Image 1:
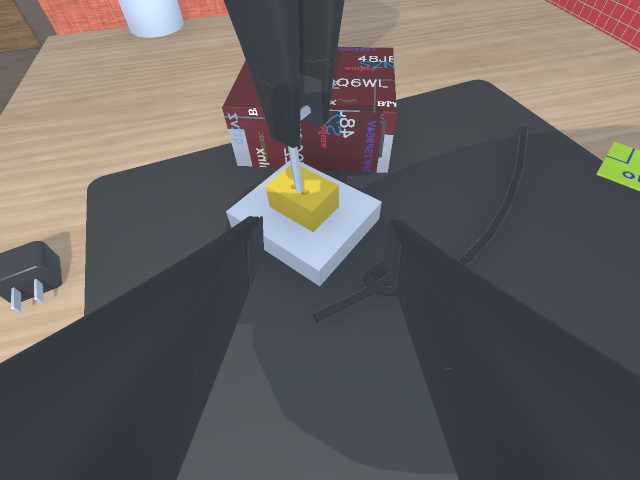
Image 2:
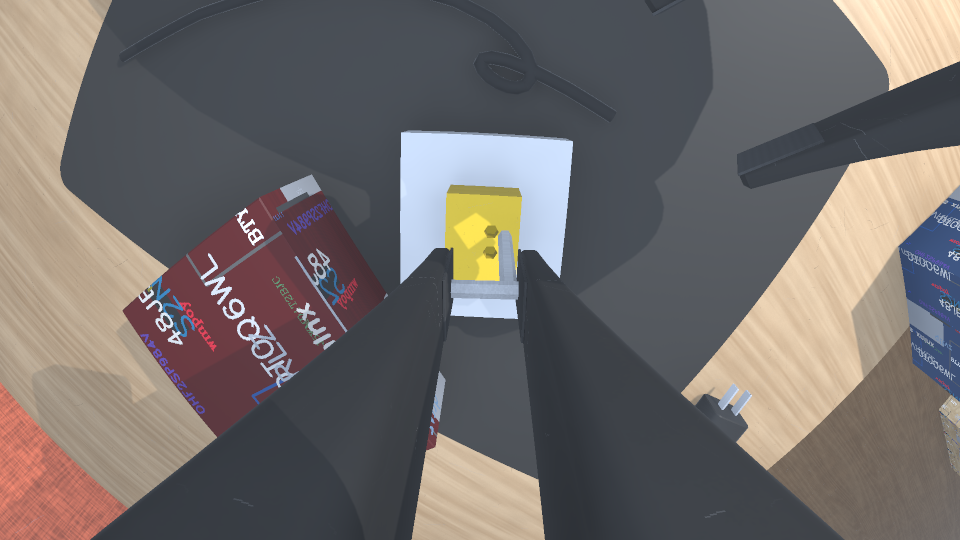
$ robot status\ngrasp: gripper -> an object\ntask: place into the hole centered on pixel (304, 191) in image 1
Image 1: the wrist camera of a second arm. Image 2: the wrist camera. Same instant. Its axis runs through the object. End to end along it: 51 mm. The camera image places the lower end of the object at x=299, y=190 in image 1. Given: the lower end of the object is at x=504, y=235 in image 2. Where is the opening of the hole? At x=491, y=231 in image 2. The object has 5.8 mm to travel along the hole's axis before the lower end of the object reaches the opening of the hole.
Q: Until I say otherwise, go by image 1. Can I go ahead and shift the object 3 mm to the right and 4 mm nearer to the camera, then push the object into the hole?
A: No. That move goes the wrong way. Tilt the object's back end 2° to the right and 3° nearer to the camera, pivoting on its tip. Shift the object 3 mm to the right and 4 mm further from the camera. Then guide it straight in.
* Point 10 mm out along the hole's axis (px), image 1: x=303, y=180
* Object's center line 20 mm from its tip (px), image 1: x=295, y=165
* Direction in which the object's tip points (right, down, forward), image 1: [0.08, 0.66, 0.75]
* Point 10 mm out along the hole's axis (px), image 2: x=491, y=238
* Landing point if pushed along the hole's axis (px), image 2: x=504, y=232
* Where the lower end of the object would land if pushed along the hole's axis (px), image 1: x=300, y=196
